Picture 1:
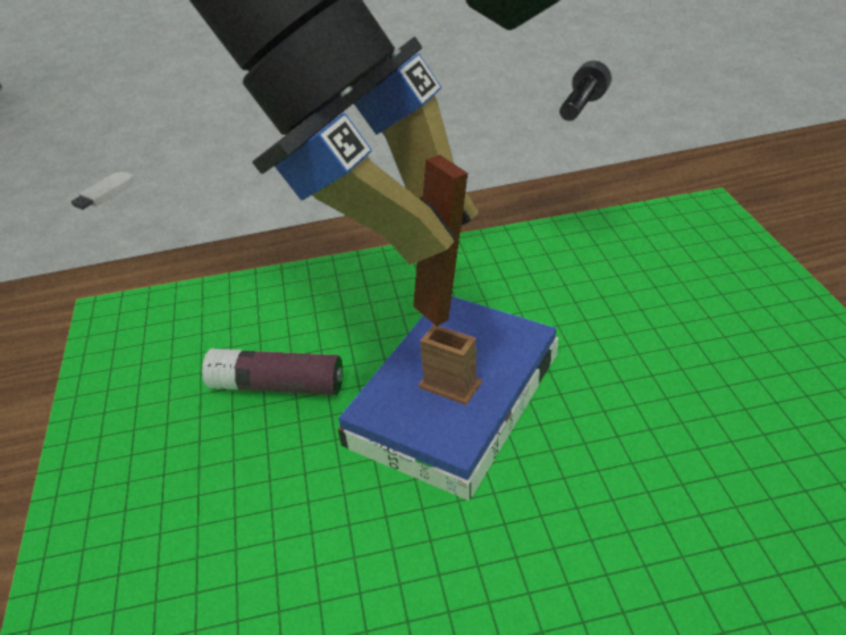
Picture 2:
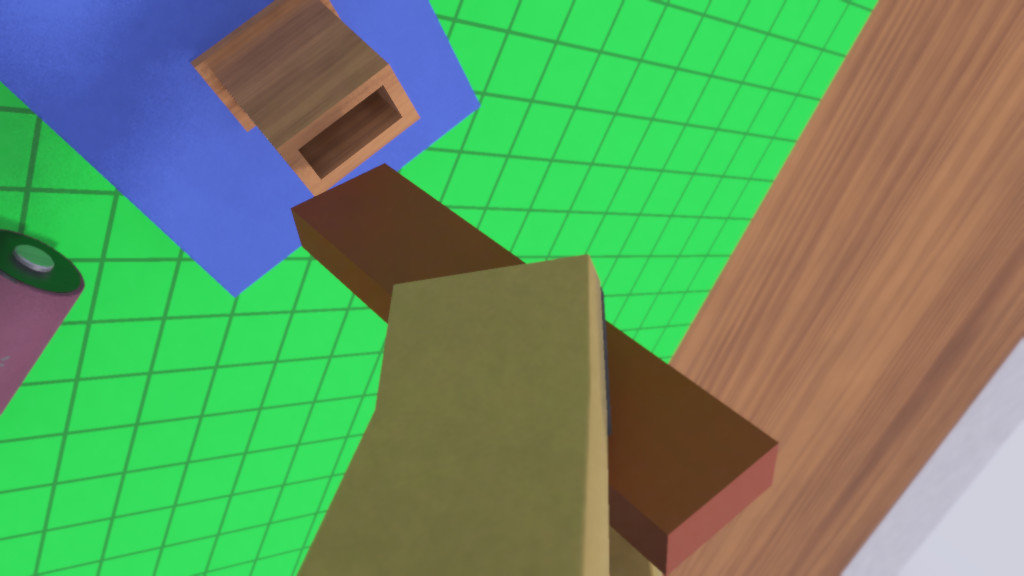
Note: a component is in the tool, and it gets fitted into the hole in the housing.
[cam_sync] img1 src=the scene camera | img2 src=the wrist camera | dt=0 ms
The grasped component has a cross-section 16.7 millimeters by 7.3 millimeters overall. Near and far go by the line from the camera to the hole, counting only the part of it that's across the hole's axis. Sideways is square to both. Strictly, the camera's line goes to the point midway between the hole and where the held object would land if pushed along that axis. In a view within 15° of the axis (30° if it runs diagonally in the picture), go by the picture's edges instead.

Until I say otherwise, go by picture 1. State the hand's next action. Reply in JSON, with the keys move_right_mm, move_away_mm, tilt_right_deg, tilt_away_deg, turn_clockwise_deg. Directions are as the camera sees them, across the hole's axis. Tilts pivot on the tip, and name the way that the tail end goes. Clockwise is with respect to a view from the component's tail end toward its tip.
{"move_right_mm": 7.2, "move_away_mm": -4.6, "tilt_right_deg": -8, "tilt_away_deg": 1, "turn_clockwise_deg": -20}
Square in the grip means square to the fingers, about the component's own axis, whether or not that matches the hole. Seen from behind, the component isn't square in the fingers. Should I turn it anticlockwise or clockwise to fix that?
anticlockwise
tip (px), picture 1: (430, 313)
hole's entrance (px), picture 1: (448, 339)
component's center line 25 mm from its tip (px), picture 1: (435, 270)
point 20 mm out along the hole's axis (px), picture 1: (446, 306)
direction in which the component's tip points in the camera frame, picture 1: [-0.08, 0.75, 0.66]
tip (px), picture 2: (343, 204)
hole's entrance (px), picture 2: (351, 133)
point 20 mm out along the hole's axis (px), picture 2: (412, 197)
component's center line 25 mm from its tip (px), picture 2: (437, 279)
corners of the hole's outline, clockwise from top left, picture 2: (297, 149), (383, 84), (402, 117), (321, 179)
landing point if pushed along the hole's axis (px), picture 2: (309, 164)
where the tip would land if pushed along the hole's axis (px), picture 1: (432, 333)
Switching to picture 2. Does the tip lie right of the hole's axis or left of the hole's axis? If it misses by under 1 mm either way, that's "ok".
left
